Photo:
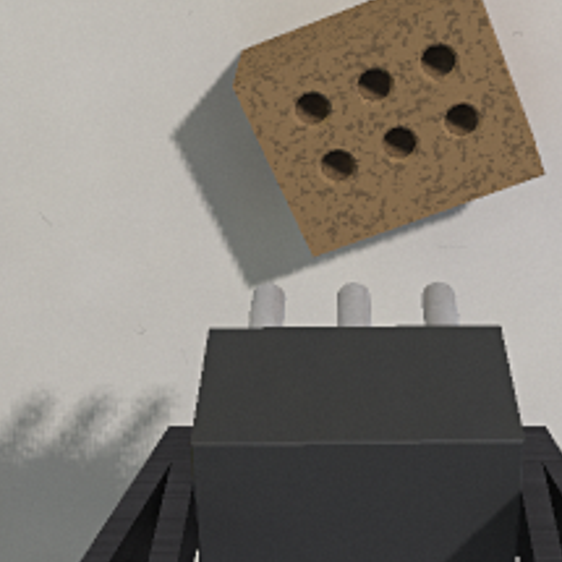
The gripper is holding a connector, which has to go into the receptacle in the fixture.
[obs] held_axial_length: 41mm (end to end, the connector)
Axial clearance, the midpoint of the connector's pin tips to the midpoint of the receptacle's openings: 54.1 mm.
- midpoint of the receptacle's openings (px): [386, 116]
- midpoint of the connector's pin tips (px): [353, 332]
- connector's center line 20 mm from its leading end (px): [355, 417]
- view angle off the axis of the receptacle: 22.1°
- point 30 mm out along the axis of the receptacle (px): [389, 187]
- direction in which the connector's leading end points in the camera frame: [-0.02, -0.44, 0.90]
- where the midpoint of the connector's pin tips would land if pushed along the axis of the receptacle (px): [355, 175]
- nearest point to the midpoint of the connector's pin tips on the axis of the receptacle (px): [393, 261]

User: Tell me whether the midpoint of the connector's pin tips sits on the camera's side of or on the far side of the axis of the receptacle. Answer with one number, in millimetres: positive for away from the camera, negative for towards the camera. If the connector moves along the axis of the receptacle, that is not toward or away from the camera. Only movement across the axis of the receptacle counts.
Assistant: 11.6

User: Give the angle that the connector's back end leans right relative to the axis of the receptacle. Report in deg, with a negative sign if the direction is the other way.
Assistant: 1.0

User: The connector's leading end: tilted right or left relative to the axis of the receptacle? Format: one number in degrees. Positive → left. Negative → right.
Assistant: 1.0

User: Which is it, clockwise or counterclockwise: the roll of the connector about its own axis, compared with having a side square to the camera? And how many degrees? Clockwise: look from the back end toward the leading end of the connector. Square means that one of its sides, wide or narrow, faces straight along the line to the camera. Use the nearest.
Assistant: 0.9° clockwise

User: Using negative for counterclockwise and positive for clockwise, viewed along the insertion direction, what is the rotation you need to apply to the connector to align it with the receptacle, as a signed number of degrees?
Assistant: -21.9°

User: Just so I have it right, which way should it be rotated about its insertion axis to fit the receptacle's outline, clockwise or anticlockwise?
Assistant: Anticlockwise
